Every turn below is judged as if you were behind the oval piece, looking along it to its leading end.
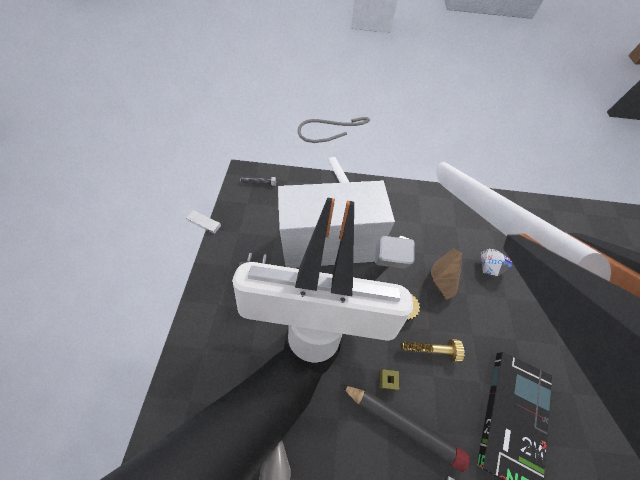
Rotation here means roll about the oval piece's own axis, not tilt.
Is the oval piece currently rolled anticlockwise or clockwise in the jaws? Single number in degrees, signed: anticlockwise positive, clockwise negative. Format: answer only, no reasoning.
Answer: +32
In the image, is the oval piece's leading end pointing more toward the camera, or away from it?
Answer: Away
